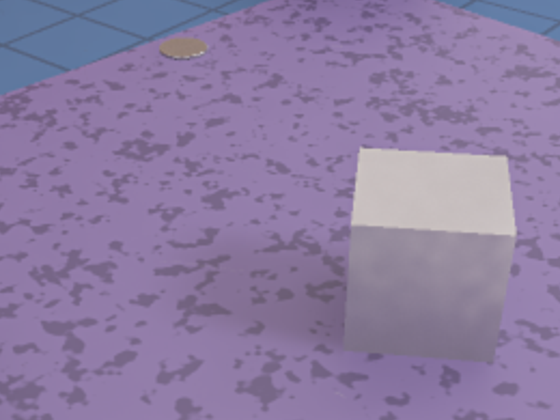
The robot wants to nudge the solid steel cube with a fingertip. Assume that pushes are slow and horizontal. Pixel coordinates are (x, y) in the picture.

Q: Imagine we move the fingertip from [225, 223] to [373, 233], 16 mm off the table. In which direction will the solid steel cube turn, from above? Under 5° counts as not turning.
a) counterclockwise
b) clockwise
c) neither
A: b
